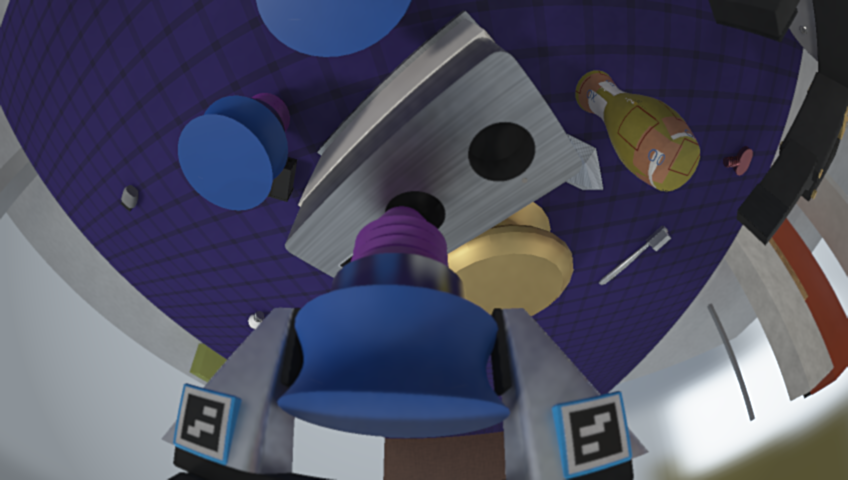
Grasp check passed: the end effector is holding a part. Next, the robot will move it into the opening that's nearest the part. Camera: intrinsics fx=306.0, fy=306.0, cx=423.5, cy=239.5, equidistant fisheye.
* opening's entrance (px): (415, 215)
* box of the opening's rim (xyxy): [384, 191, 445, 236]
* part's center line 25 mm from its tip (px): (399, 276)
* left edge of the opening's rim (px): (384, 214)
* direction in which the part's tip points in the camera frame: [-0.01, -0.71, 0.70]
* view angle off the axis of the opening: 41 degrees
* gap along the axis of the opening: 2.8 mm
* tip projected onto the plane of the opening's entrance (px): (402, 217)
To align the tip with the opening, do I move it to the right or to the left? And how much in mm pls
4.6 mm right
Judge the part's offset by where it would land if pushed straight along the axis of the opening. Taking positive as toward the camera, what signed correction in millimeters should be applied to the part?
+1.4 mm
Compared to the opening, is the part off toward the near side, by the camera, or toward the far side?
Toward the far side, 1.4 mm.
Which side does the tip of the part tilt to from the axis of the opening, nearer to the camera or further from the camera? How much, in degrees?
1 degree further
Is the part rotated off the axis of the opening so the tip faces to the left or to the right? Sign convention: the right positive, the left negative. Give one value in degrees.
0
